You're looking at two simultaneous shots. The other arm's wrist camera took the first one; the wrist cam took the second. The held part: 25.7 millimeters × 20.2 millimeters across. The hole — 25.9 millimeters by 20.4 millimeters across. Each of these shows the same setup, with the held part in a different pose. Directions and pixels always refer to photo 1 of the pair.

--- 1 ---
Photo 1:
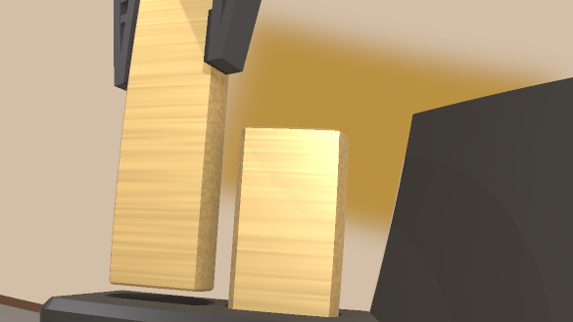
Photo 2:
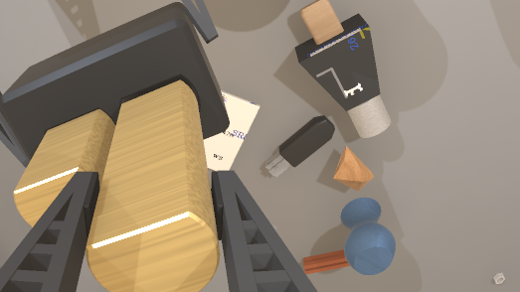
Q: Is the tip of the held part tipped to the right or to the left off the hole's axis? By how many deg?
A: 0°
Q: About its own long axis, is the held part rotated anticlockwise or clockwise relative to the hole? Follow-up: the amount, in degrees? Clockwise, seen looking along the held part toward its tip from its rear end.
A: 0°
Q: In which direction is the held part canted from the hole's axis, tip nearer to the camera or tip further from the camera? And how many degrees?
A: 0°

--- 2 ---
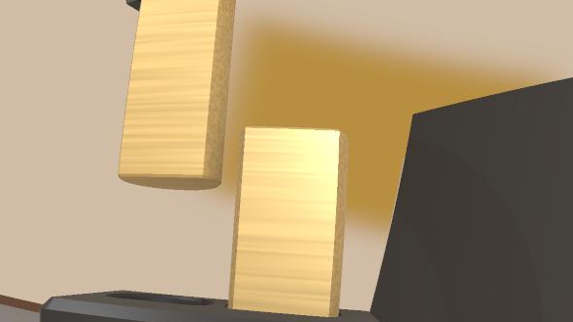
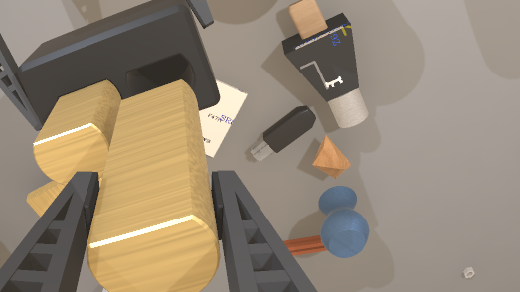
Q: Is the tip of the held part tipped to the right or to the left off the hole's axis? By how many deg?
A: 0°
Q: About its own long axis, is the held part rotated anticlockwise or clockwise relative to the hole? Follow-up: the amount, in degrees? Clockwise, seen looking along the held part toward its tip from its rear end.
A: 0°
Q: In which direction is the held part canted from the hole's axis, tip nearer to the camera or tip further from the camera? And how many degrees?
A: 0°
